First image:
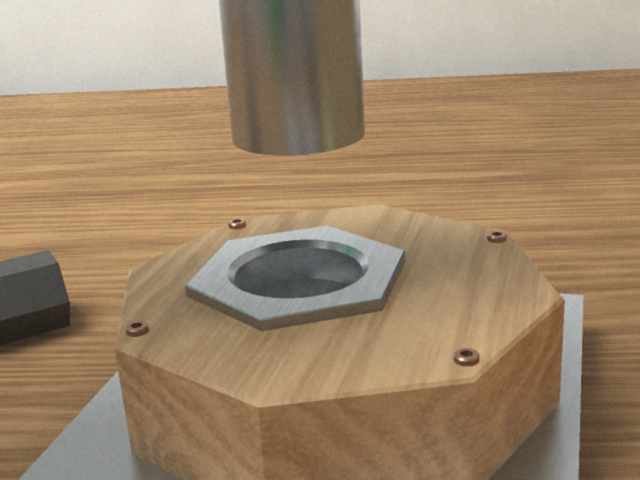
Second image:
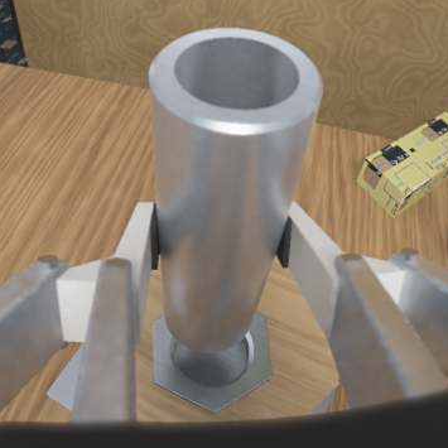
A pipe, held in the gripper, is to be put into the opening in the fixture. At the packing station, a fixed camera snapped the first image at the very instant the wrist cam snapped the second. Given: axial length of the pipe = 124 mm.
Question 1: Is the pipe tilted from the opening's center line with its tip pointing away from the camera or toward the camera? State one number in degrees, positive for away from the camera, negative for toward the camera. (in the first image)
0

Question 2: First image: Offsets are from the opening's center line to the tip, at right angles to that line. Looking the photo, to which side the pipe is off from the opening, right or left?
Right

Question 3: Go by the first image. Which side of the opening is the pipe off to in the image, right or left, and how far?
Right, 3.0 mm

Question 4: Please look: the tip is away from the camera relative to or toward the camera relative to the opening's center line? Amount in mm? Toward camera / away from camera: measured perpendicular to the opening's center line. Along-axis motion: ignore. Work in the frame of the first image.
Away, 4.3 mm

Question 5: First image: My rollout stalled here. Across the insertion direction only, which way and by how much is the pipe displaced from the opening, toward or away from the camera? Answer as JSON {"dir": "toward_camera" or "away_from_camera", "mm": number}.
{"dir": "away_from_camera", "mm": 4.3}
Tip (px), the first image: [298, 135]
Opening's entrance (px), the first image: [297, 266]
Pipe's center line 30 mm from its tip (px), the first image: [291, 29]
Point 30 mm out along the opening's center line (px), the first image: [290, 171]
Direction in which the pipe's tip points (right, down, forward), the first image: [0.06, 0.92, 0.38]
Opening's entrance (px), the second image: [211, 348]
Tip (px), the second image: [208, 312]
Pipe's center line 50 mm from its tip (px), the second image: [216, 252]
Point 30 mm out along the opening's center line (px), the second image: [216, 327]
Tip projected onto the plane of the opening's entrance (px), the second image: [204, 342]
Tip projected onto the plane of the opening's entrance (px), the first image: [307, 260]

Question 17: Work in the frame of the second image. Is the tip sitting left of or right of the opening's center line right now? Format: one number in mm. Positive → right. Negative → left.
-4.3
